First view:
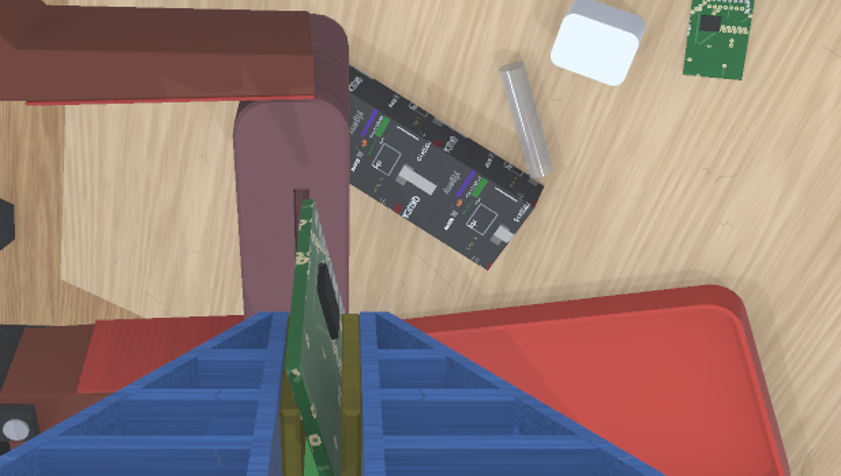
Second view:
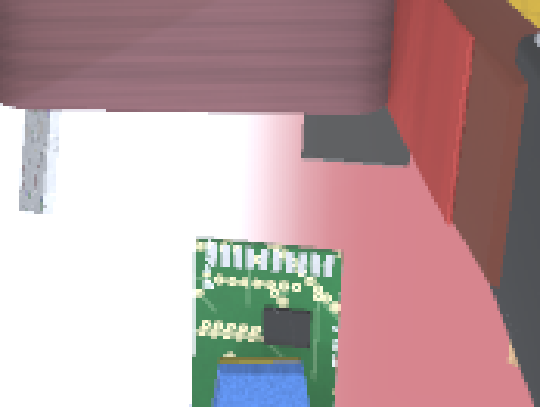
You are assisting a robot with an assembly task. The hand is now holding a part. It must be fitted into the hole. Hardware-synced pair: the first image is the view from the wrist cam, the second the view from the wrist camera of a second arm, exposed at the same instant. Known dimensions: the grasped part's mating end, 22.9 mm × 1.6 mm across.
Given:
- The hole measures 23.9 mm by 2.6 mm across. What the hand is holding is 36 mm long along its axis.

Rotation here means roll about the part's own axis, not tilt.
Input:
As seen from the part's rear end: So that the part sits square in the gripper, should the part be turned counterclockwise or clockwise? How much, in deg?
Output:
Clockwise, 12.8°
